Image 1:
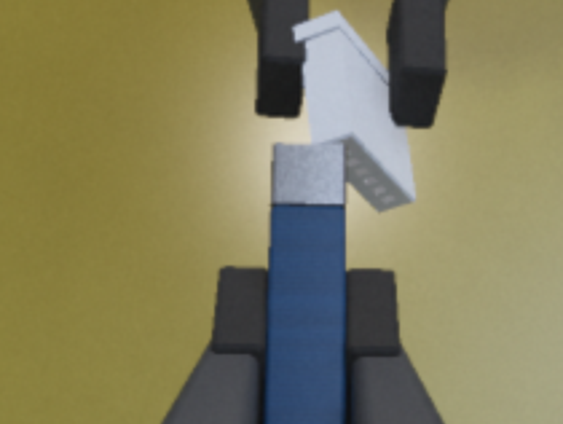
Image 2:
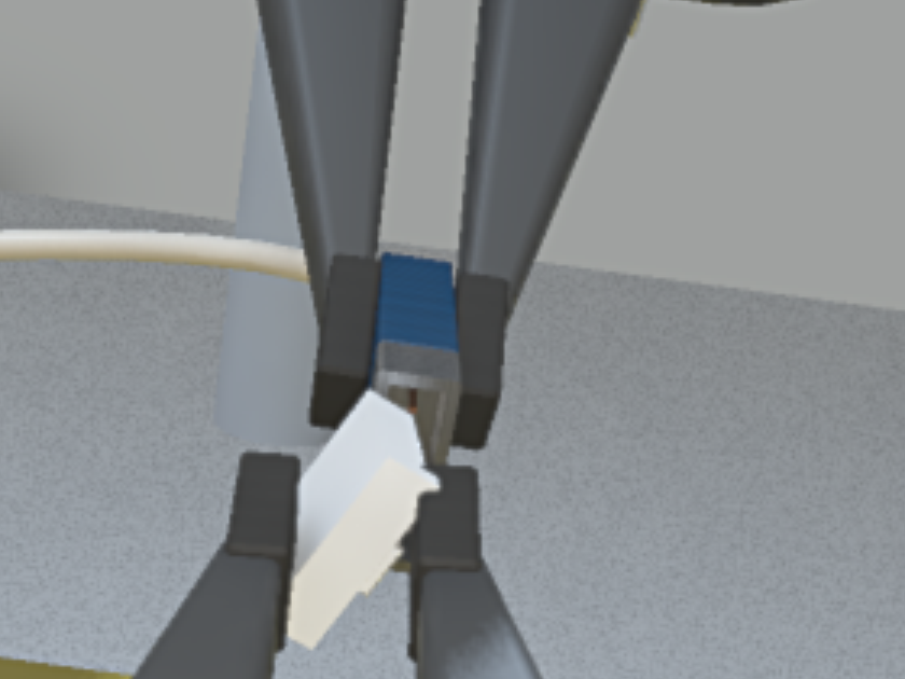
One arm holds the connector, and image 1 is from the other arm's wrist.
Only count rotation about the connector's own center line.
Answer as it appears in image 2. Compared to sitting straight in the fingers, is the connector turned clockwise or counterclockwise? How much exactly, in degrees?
Clockwise, 32°

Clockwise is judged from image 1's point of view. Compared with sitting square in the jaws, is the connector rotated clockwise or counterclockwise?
Counterclockwise

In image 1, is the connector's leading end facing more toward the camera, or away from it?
Toward

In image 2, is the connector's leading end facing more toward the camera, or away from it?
Away
